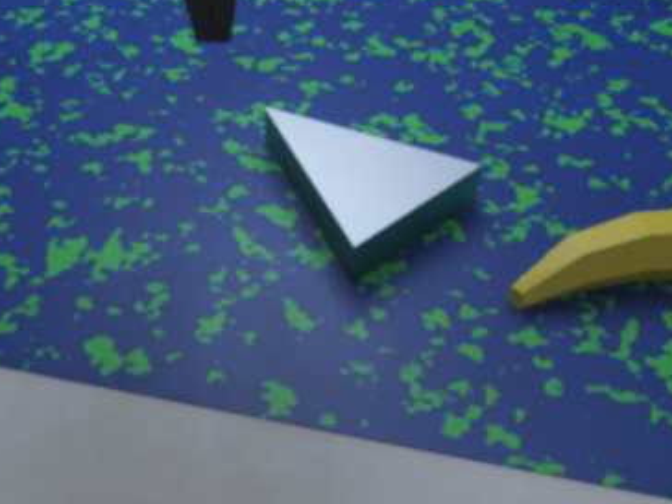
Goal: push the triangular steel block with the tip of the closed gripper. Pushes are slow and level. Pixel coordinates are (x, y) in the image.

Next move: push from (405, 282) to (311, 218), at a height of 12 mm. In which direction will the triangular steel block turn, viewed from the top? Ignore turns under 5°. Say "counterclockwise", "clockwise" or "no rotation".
clockwise
